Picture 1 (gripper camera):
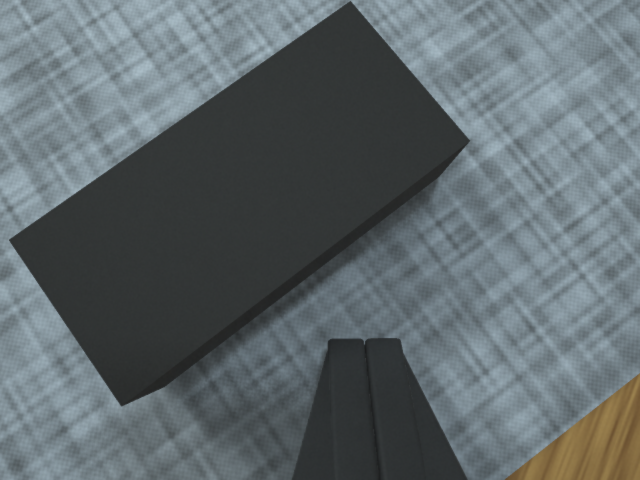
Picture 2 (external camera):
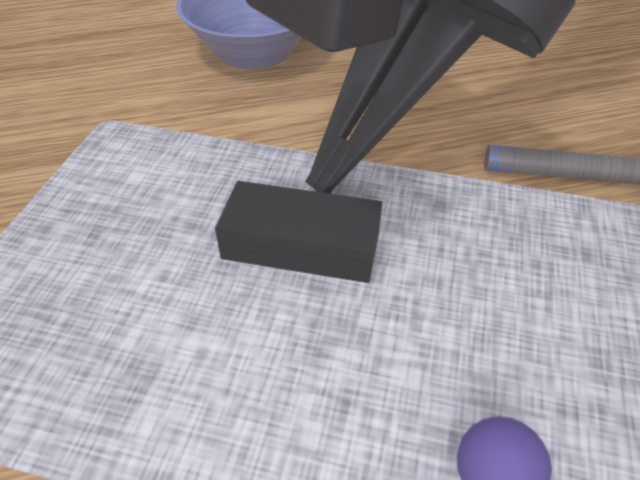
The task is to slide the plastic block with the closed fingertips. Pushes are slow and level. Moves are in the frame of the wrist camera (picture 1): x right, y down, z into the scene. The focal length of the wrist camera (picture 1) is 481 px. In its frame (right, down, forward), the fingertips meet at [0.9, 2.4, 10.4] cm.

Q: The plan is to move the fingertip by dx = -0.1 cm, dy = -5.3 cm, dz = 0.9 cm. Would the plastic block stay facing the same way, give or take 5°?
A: No
